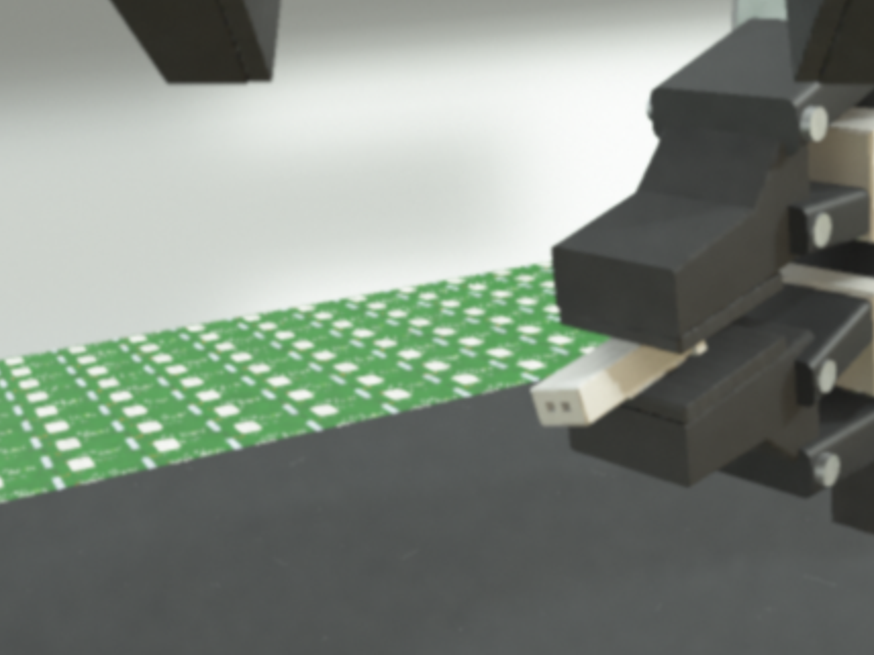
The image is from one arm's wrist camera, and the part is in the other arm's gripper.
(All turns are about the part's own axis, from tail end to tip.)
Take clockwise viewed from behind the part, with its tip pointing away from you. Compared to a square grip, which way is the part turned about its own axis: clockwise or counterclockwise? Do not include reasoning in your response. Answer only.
Clockwise
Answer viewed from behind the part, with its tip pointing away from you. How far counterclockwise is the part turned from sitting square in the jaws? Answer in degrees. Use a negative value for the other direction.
-14.4
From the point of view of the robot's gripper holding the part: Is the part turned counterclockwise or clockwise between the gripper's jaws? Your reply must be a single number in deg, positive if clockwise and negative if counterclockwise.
14.4
